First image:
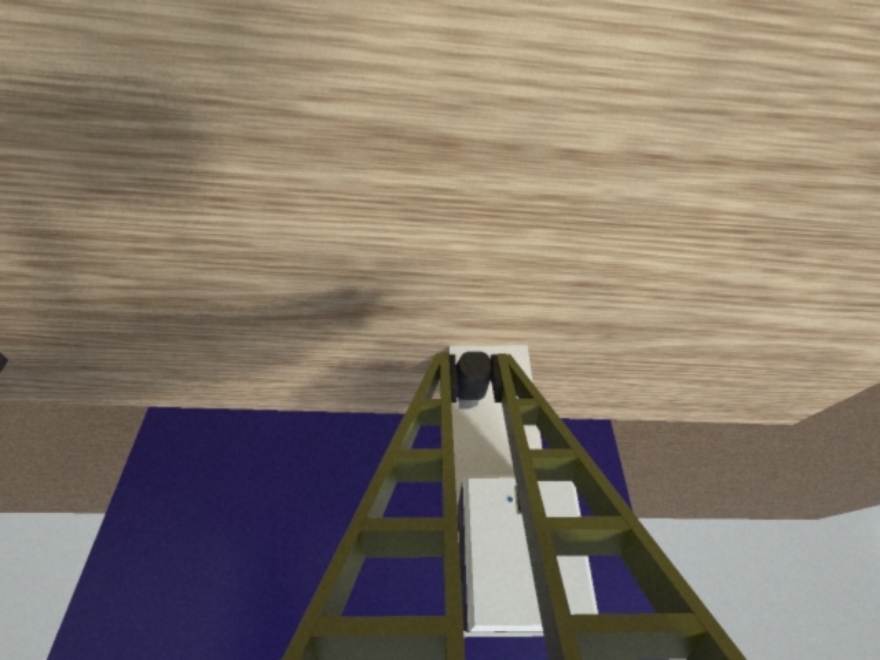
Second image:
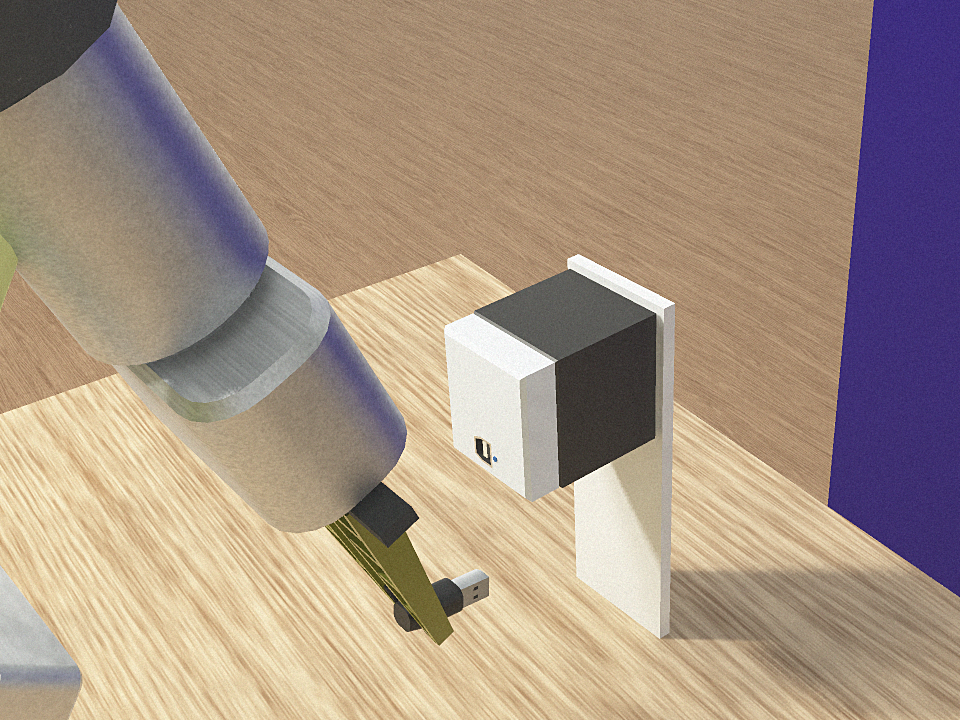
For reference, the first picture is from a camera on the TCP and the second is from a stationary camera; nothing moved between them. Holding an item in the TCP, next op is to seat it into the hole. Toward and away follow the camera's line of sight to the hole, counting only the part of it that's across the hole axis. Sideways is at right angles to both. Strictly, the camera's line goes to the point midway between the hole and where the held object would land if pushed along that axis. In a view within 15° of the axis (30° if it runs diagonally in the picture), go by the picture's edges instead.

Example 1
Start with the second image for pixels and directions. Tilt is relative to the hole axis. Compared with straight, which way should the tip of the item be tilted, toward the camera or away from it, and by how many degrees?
Toward the camera, 3°
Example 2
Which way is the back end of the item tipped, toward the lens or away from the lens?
Toward the lens
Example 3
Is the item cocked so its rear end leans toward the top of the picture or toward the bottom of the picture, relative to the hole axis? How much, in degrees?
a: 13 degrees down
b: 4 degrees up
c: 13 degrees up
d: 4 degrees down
b
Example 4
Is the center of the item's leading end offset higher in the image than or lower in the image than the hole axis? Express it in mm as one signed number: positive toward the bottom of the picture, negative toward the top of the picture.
38.6
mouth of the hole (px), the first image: (528, 499)
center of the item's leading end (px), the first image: (467, 398)
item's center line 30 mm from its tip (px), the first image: (474, 366)
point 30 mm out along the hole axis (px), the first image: (544, 477)
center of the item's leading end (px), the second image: (483, 580)
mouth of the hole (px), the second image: (483, 450)
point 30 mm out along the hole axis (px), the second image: (411, 486)
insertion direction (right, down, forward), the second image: [0.79, -0.36, 0.50]
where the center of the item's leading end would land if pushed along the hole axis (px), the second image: (528, 555)
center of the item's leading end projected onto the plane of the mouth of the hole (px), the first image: (465, 418)
